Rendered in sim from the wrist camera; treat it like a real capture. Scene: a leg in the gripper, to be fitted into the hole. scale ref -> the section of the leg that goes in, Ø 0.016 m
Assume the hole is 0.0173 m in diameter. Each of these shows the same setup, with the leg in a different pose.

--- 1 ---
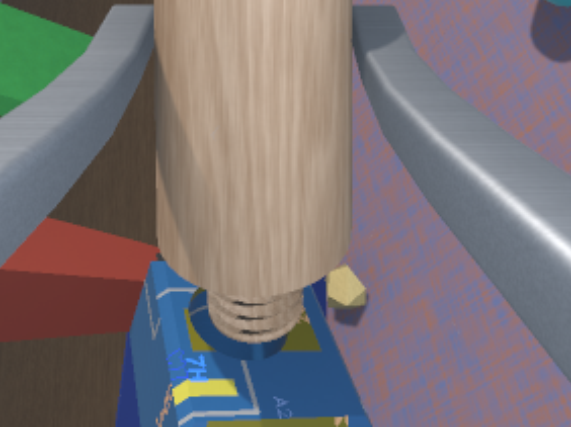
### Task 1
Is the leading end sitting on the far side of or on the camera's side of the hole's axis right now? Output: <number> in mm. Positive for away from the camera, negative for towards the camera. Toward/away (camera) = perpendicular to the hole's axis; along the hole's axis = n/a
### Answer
-0.9

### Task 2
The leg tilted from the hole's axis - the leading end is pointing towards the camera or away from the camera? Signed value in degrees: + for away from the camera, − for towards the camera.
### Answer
5

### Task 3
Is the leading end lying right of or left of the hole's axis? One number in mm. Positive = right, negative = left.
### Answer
2.0

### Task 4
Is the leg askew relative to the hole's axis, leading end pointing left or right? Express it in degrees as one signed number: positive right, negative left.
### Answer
16

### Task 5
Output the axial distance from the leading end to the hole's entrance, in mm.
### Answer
3.7 mm

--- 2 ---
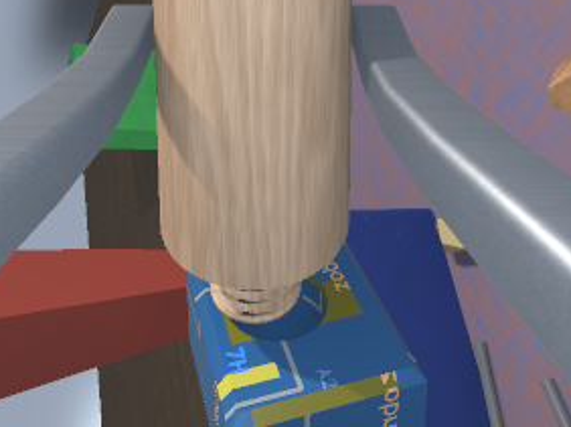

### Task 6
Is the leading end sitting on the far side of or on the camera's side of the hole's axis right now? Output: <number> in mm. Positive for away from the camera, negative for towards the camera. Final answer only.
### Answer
2.2

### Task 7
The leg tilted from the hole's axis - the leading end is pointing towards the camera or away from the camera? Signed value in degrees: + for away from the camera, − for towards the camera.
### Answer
6

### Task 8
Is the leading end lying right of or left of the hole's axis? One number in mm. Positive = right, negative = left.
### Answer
-3.5

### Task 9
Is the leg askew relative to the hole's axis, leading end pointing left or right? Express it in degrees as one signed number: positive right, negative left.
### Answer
0

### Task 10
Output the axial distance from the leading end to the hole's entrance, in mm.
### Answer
0.9 mm

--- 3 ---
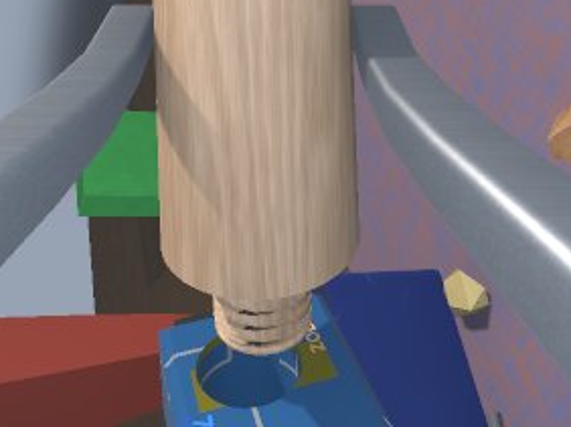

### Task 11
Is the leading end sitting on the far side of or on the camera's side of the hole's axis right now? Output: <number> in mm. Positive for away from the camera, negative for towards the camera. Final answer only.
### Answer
-0.2

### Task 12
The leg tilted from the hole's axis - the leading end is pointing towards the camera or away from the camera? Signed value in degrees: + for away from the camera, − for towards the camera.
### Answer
1

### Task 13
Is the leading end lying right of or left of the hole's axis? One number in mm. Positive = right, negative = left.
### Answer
2.5

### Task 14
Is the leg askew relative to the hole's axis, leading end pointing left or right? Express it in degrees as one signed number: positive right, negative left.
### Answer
0

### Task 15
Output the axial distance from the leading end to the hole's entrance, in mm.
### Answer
8.0 mm

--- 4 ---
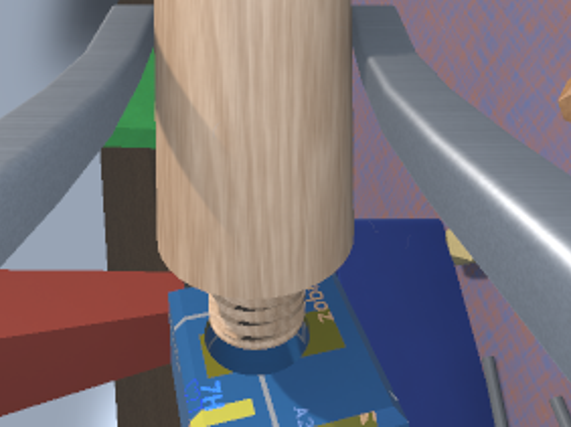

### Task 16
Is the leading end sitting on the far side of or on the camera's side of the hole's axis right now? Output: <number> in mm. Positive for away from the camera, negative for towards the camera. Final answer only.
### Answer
-0.4

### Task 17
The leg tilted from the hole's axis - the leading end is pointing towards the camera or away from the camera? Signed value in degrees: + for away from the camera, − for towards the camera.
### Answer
-2

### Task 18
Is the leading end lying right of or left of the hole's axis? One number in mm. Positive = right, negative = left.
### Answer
0.0

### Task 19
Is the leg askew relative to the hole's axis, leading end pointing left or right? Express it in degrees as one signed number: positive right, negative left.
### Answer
0

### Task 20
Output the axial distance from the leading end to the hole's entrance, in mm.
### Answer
3.6 mm

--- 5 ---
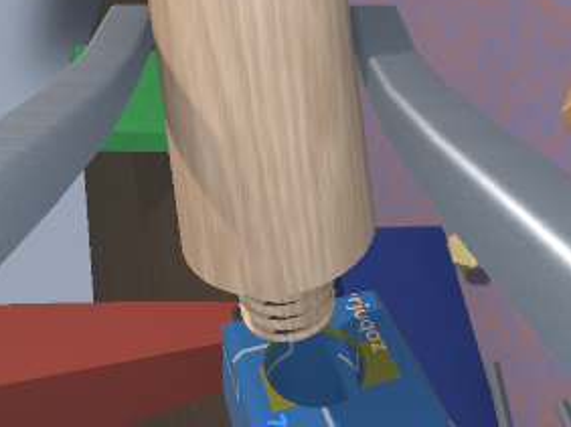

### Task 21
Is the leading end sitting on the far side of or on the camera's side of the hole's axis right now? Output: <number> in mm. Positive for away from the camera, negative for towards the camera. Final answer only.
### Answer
-0.6

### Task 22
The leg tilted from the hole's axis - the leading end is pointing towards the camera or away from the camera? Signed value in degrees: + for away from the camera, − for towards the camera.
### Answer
0

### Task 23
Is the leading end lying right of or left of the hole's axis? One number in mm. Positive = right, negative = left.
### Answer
-4.4

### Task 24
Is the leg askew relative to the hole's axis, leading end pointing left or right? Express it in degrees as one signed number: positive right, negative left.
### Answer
6

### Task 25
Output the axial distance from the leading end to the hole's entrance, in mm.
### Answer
11.7 mm

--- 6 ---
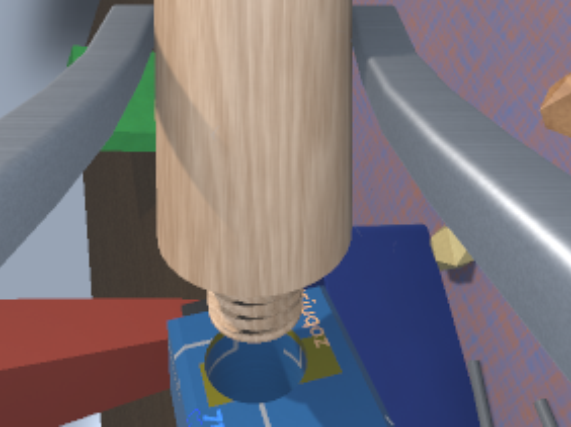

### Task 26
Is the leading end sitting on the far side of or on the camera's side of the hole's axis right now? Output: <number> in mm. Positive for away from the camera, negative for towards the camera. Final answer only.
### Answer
0.0

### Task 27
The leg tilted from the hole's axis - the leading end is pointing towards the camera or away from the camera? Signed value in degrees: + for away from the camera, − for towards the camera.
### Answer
0

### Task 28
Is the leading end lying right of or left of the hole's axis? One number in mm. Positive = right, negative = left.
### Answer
0.0

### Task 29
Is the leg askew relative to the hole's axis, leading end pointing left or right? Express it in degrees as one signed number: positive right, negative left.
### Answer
0

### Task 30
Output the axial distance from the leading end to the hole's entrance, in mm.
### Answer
10.3 mm

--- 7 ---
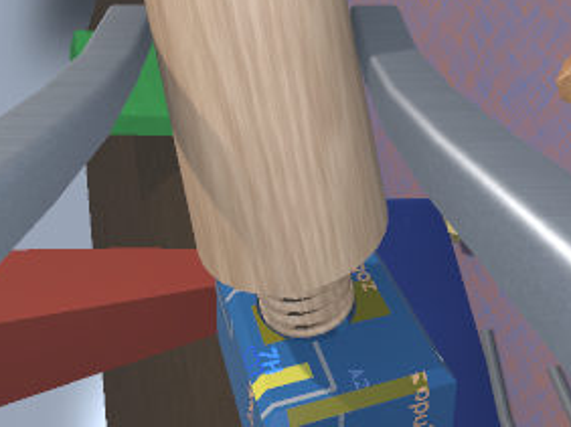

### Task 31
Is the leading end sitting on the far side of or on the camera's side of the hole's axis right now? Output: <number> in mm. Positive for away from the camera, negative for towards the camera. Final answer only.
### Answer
-4.4

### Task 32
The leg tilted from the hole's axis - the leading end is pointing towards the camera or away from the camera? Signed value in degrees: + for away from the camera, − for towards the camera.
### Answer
0

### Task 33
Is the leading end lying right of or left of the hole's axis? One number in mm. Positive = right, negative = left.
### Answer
0.3

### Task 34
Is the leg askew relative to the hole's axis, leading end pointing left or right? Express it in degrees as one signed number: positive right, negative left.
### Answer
10

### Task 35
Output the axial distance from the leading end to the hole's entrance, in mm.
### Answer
4.0 mm

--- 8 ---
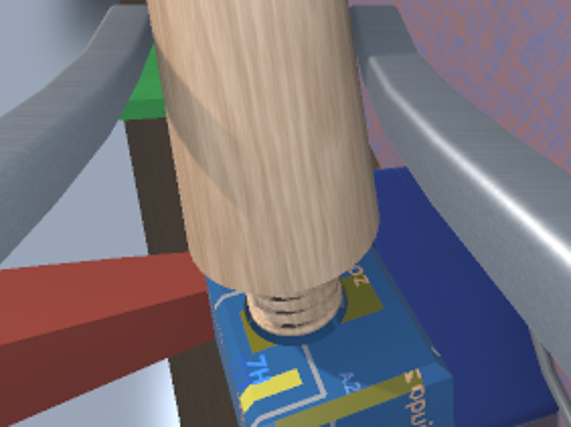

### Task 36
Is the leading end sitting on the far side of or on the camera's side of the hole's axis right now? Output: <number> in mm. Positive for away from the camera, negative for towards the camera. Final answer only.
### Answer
-0.2

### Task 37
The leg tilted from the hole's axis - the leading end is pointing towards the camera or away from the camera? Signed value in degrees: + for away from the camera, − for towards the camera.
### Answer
-2

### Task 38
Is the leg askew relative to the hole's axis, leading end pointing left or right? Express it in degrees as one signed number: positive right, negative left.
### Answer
2

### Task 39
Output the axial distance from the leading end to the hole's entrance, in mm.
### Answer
0.5 mm
